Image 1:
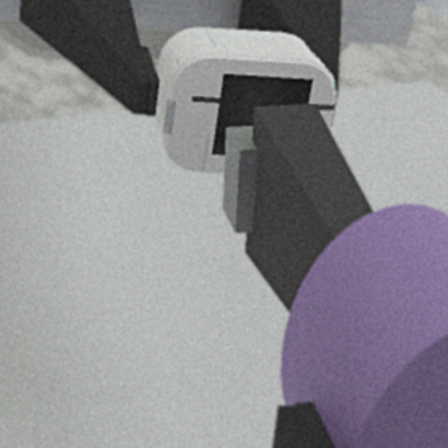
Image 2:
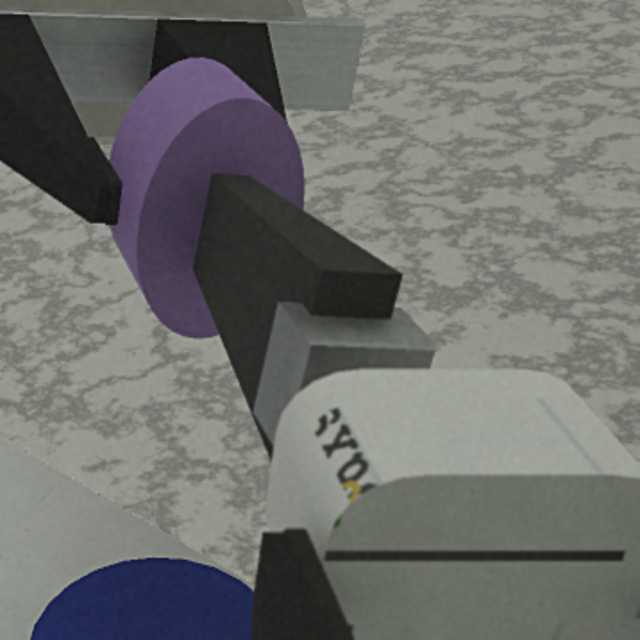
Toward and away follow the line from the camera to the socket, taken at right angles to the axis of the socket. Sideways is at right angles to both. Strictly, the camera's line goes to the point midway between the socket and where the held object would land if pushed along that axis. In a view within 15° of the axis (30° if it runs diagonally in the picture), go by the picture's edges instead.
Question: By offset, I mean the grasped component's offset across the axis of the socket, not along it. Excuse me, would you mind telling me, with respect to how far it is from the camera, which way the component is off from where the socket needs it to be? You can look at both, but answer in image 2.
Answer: Too far from the camera

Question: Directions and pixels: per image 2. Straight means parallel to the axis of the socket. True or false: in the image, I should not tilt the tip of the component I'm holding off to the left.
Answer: False
